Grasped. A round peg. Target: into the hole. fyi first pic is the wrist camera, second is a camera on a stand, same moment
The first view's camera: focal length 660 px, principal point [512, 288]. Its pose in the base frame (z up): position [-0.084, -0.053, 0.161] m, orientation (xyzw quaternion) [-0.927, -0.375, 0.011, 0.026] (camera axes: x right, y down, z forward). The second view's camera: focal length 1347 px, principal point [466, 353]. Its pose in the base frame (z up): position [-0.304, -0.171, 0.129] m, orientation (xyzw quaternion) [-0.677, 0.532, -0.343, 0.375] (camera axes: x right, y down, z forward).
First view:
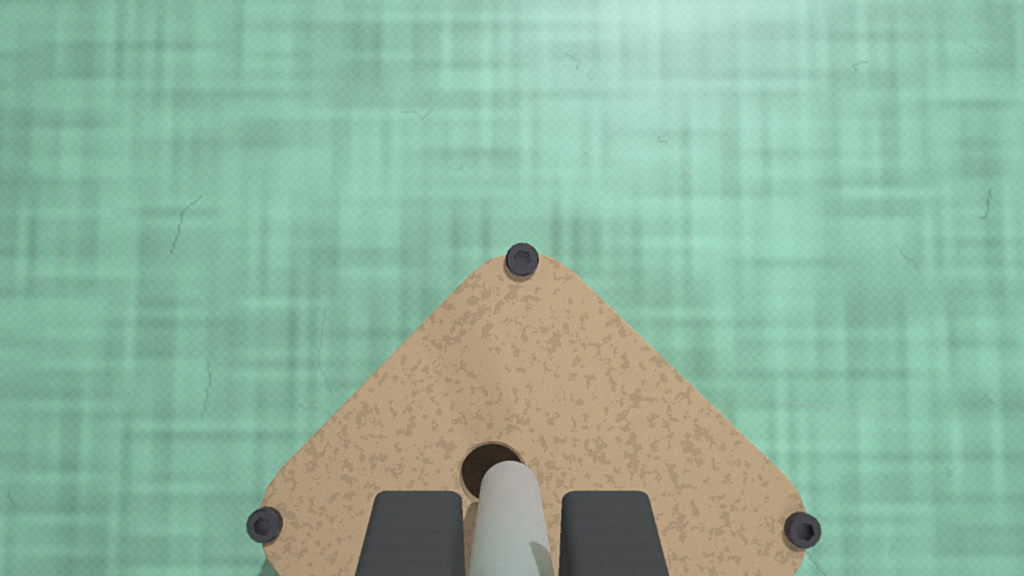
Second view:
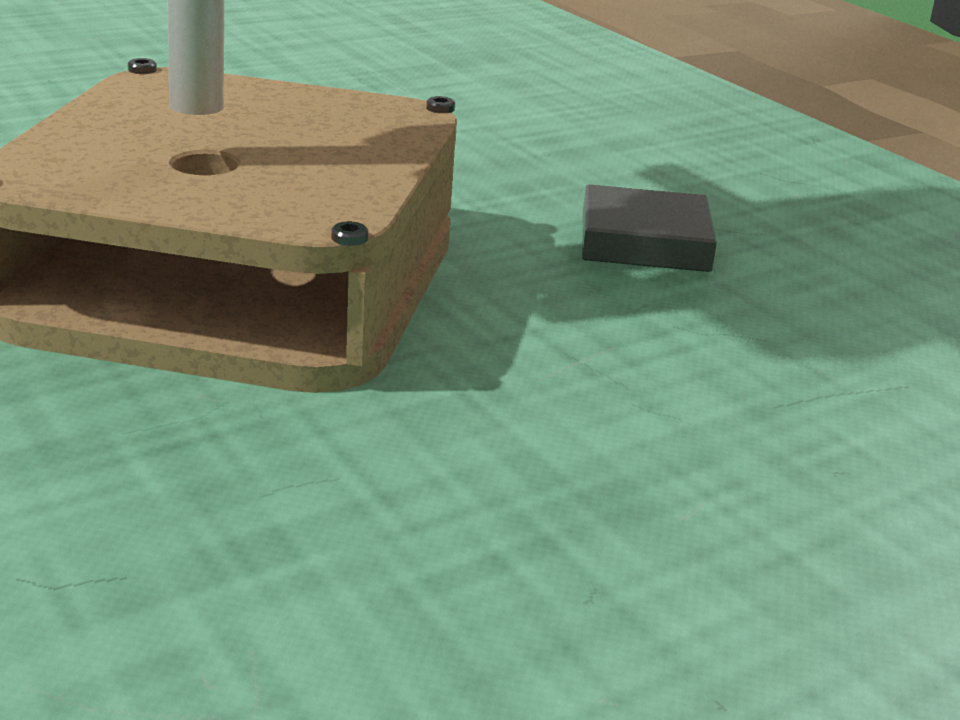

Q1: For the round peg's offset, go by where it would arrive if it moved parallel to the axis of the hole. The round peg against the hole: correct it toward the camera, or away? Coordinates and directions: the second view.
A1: toward the camera
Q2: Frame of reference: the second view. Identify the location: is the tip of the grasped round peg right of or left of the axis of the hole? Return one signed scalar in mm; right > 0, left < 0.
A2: -1.3
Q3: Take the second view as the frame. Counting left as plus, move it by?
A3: -1.3 mm
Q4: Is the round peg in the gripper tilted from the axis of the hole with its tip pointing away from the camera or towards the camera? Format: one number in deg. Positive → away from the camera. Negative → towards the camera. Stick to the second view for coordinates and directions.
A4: -1
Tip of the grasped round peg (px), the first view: [509, 490]
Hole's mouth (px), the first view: [492, 477]
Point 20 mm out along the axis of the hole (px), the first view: [488, 505]
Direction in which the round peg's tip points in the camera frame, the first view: [-0.01, 0.02, 1.00]
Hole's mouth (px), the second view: [205, 162]
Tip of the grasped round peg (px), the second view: [196, 106]
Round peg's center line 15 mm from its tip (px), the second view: [196, 30]
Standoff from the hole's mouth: 10.4 mm
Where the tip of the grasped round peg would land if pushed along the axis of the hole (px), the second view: [198, 156]
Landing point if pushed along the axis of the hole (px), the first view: [509, 477]
